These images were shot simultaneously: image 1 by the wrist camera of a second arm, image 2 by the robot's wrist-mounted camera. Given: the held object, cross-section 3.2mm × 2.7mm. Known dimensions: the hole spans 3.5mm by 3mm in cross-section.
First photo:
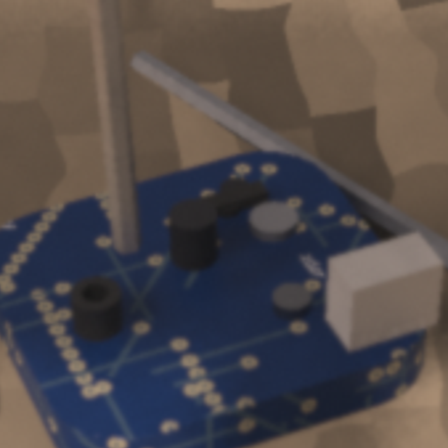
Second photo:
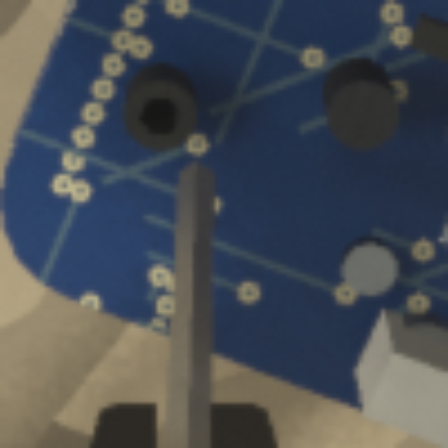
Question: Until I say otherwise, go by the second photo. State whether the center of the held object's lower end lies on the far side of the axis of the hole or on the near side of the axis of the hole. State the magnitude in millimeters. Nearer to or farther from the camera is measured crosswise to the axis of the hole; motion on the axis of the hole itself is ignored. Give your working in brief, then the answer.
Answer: The second photo: tip at (196, 180), hole at (160, 116)
The first photo: tip at (128, 246), hole at (95, 292)
Let g be the gap along the axis, d the offset away from the second photo's camera, and s the offset to the right in the second photo
s ≈ 2.8 mm
In the second photo it looks 4.9 mm out along the axis: 0.32 g + 0.95 d - 0.02 s = 4.9
In the first photo it looks 4.8 mm out along the axis: 0.76 g - 0.5 d + 0.41 s = 4.8
Solving: g = 6.7 mm, d = 2.9 mm
So: 2.9 mm to the far side
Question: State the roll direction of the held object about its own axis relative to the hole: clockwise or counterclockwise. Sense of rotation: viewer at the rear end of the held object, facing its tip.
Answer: counterclockwise
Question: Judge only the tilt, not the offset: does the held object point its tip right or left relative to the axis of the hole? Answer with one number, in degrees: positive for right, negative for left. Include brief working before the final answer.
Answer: Tip at (196, 180)
30 mm back along its center line: (191, 336)
If it were straight, that would be at (201, 339)
The difference has a component of 9.8 px left
At about 15.29 px/mm, that's 9.8 / 15.29 = 0.6 mm
Its rear end leans asin(0.6 / 30) = 1° that way, so its tip points right
So: 1
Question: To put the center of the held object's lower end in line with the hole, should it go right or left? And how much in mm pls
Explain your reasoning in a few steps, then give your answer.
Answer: Tip at (196, 180), hole at (160, 116)
Gap along the axis ≈ 6.7 mm
Pushed straight in, it lands at (195, 151)
Its miss has a component of 34.8 px right
Scale that way ≈ 12.49 px/mm
Offset = 34.8 / 12.49 = 2.8 mm
So: 2.8 mm left
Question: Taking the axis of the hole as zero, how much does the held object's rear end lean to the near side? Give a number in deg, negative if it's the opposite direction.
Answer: 0
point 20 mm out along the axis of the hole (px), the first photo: (82, 147)
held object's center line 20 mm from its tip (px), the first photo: (113, 93)
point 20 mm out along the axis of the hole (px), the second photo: (159, 205)
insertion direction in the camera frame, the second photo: [0.03, -0.21, 0.98]
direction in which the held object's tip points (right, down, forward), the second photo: [0.05, -0.20, 0.98]
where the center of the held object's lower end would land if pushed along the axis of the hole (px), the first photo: (131, 292)
